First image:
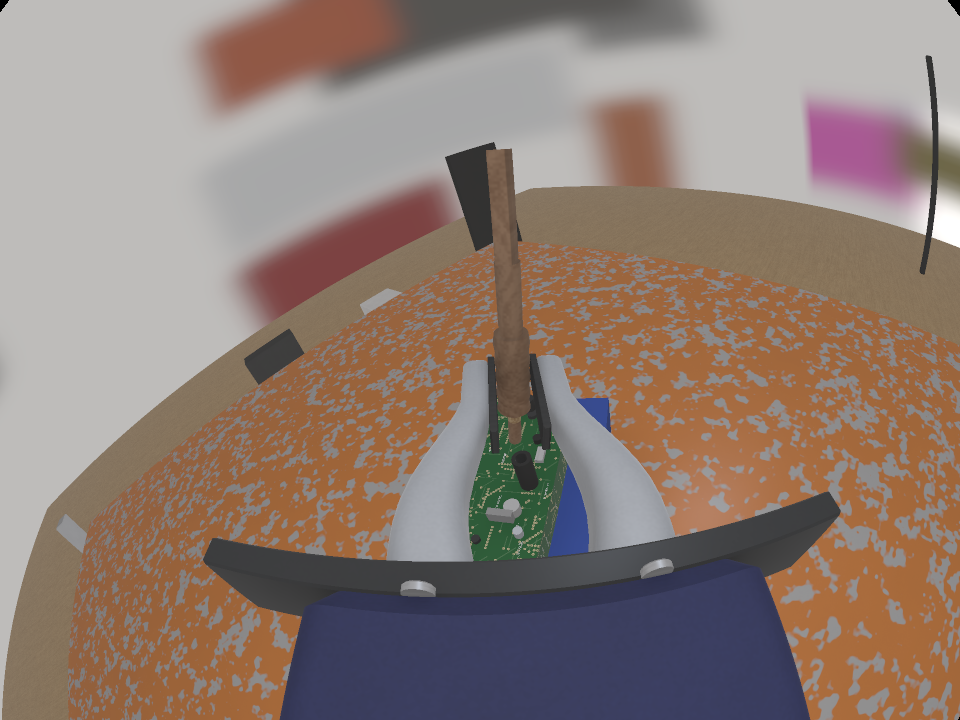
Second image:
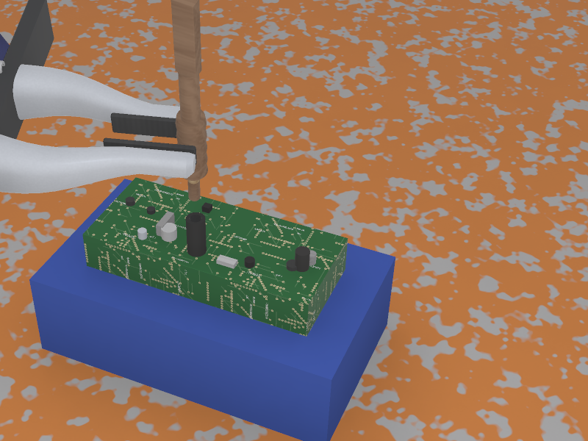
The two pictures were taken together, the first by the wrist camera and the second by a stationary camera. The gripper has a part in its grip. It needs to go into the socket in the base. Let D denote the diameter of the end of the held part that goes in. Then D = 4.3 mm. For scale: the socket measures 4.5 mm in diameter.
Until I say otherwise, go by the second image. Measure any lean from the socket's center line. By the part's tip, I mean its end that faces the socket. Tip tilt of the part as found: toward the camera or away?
As found, the tip is tilted 12° away from the camera.

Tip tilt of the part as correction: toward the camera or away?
As correction, the tip should be tilted 12° toward the camera.
